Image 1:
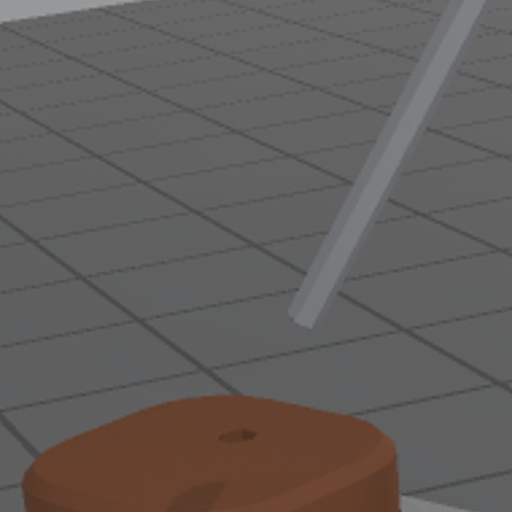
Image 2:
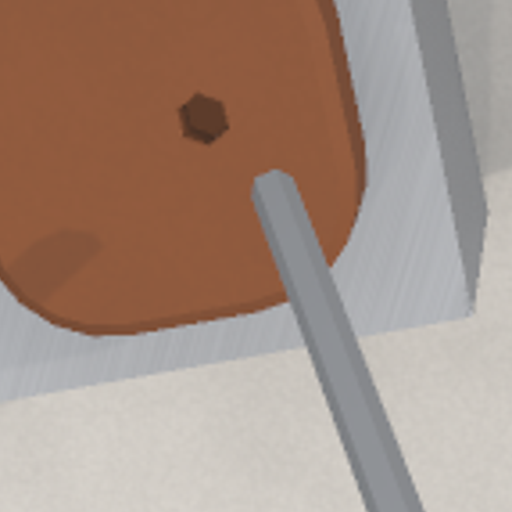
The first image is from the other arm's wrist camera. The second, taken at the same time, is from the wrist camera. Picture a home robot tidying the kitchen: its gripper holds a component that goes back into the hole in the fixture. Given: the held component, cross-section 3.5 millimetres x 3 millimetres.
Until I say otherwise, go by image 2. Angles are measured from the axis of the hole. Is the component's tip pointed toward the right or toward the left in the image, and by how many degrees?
Toward the left, 19°
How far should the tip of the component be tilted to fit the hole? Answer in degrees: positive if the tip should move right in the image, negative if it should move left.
+19°
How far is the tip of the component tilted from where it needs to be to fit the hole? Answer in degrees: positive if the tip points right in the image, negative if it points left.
-19°
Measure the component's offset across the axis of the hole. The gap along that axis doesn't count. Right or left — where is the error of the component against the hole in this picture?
Right
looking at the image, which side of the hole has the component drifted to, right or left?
right
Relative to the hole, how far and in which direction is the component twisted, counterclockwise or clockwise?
It's twisted 19° clockwise.
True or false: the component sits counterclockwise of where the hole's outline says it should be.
False.
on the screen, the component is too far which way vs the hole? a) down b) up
a
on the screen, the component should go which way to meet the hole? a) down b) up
b
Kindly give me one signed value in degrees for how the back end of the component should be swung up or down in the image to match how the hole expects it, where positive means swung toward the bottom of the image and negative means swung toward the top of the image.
-25°
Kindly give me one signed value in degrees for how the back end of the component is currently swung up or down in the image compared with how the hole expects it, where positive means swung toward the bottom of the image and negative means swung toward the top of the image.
+25°
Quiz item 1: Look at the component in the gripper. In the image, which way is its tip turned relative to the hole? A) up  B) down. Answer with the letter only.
A
